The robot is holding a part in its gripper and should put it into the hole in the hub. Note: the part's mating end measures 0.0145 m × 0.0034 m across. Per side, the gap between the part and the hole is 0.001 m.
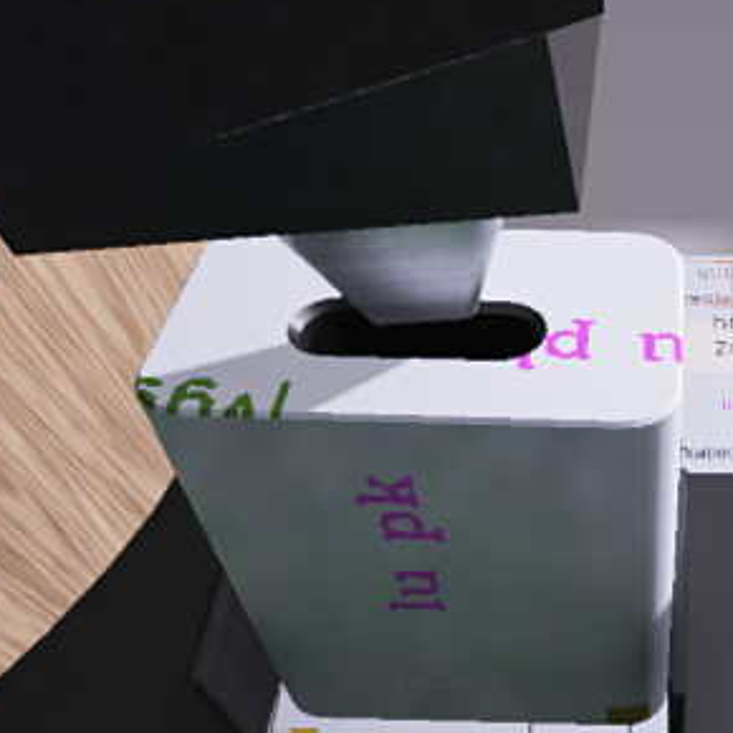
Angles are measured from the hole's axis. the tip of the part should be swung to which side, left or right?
left

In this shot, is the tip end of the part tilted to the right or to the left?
It's tilted to the right.

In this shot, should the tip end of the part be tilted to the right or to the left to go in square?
It should be tilted to the left.
